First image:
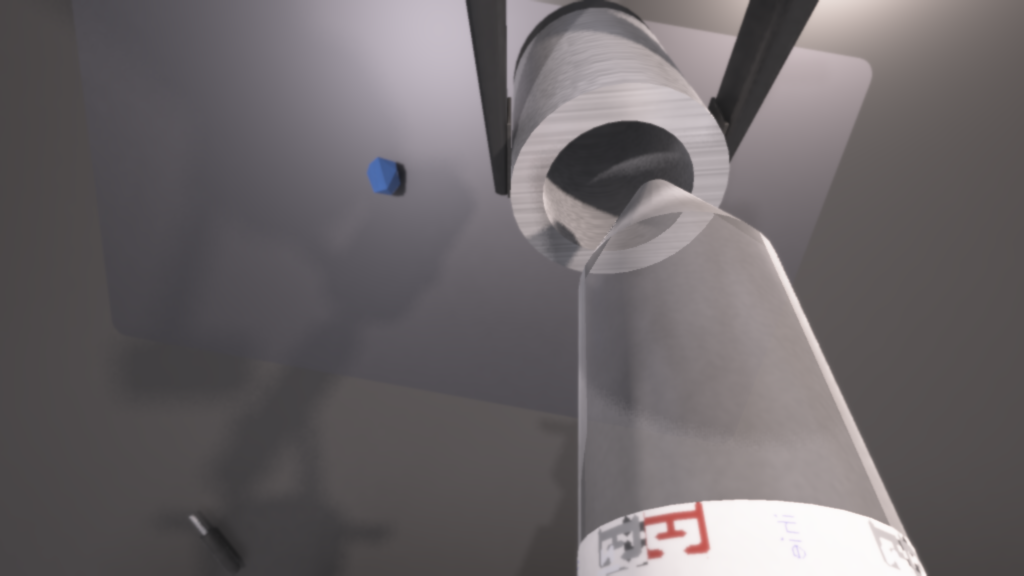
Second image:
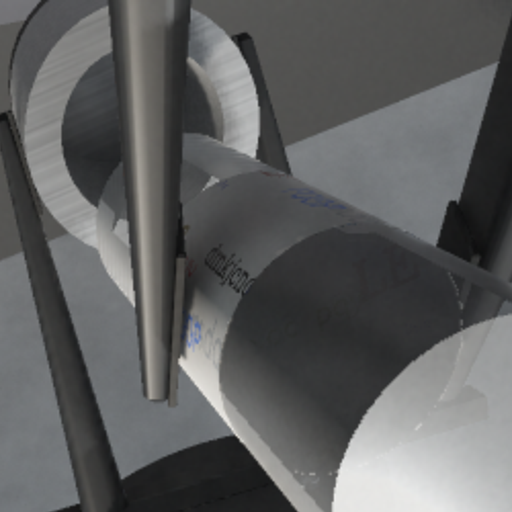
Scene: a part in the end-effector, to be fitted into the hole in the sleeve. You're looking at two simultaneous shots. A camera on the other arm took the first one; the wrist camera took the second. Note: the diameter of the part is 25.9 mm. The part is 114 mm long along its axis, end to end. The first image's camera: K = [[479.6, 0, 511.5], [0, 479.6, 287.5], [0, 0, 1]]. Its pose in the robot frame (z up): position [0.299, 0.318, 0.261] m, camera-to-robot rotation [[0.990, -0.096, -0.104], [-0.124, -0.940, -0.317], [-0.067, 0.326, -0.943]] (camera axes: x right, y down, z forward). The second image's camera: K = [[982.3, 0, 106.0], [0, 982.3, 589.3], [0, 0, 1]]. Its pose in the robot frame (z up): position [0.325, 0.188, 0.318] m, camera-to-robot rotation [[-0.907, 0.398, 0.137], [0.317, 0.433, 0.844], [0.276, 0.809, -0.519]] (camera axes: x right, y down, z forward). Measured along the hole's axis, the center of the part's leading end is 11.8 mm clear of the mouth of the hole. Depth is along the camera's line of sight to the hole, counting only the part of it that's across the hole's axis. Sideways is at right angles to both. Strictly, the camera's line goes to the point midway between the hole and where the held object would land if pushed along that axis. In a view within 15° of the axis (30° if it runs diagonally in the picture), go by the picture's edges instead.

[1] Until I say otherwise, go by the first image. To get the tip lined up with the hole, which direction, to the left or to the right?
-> Left
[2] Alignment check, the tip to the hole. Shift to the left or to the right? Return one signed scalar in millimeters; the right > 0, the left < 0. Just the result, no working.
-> -6
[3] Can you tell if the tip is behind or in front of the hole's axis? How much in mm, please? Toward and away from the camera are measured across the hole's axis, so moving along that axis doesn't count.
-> 4 mm in front
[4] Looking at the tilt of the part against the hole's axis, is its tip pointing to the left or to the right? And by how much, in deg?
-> 5° right
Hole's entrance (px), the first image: [617, 192]
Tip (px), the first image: [655, 196]
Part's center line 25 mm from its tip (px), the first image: [676, 299]
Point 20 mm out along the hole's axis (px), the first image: [635, 255]
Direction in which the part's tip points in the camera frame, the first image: [0.10, -0.69, 0.72]
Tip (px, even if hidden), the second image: [142, 195]
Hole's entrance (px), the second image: [143, 136]
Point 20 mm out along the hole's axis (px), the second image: [162, 160]
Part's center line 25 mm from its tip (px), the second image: [181, 226]
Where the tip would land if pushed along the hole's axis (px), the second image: [132, 179]
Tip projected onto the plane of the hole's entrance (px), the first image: [642, 162]
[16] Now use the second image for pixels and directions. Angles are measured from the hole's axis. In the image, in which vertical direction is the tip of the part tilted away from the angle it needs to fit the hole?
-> Down
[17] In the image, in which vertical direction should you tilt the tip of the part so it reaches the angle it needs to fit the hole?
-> Up
